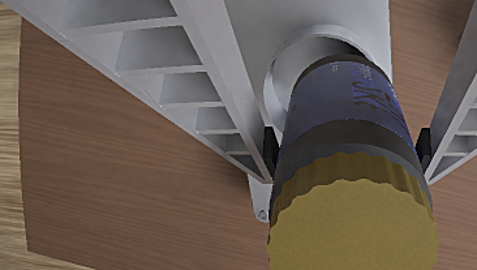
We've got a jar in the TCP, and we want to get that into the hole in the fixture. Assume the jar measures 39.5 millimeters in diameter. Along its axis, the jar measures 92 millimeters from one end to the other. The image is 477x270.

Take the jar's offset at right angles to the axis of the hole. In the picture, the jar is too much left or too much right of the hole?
Too much right
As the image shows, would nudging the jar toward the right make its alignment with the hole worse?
Yes
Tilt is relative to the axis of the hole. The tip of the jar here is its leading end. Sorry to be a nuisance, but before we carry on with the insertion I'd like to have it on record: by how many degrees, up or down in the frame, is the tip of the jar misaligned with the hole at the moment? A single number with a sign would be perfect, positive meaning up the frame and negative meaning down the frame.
+4°
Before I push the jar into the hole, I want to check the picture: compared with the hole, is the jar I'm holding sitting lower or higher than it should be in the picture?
higher
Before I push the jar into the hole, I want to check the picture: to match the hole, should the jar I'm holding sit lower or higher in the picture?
lower
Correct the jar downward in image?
Yes
